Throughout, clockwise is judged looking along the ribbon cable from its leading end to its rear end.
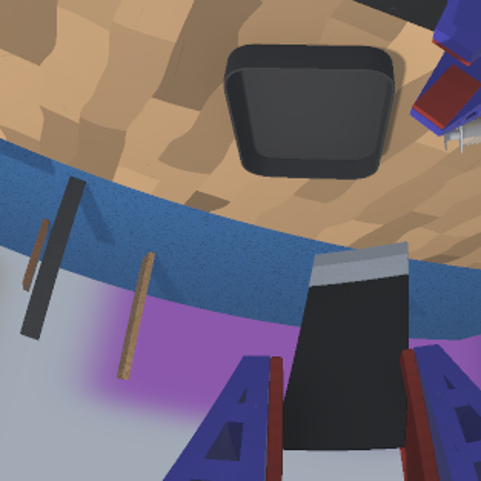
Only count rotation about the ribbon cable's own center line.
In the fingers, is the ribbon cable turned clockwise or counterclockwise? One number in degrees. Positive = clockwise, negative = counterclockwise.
17
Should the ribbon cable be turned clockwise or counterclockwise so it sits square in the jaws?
counterclockwise
